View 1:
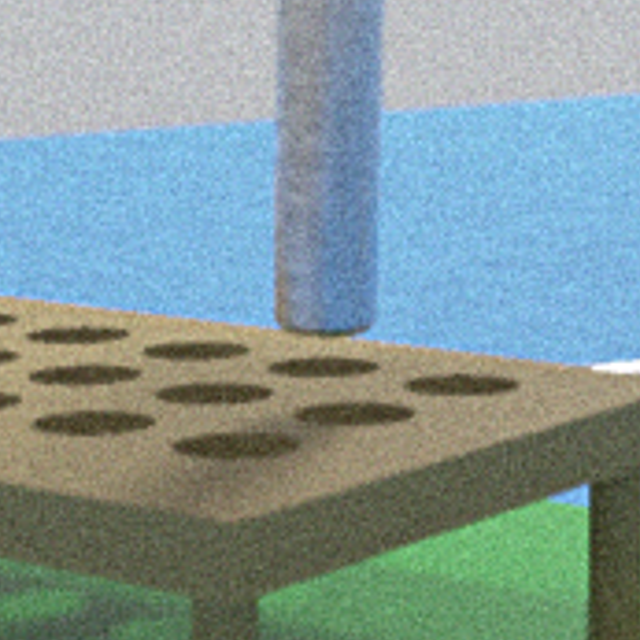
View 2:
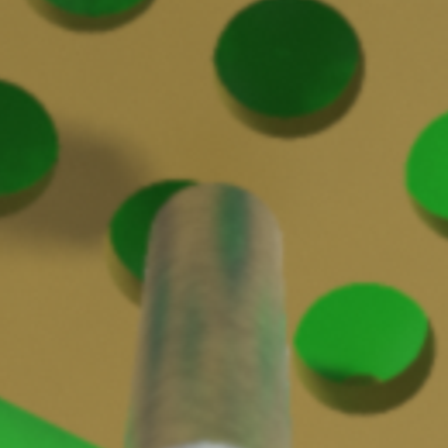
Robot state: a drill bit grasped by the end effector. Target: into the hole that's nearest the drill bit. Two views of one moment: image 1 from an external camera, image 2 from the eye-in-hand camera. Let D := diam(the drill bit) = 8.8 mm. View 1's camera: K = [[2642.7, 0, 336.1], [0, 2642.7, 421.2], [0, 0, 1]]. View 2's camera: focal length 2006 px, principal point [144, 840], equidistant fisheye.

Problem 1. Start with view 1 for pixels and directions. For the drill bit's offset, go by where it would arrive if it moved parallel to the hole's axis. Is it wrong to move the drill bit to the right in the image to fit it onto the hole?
No
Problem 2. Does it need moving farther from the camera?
No.
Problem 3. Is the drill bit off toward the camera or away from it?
away
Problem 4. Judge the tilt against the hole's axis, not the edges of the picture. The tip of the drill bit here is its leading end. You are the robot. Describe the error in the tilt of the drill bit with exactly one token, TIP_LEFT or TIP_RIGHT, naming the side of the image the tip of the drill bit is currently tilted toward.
TIP_LEFT
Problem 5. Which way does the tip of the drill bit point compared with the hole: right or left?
Left
